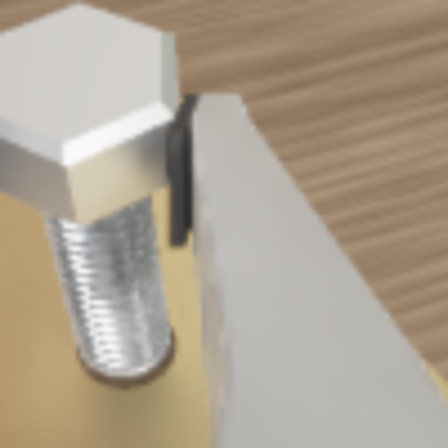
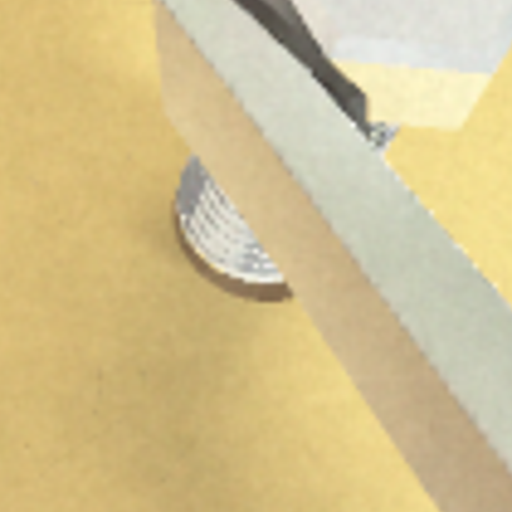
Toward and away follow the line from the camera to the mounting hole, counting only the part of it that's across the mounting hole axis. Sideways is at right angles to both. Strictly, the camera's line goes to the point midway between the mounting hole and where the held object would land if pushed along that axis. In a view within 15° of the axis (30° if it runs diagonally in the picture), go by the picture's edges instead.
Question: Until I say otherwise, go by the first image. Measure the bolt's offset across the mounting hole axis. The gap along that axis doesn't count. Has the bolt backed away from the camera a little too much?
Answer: Yes
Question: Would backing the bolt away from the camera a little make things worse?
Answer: Yes
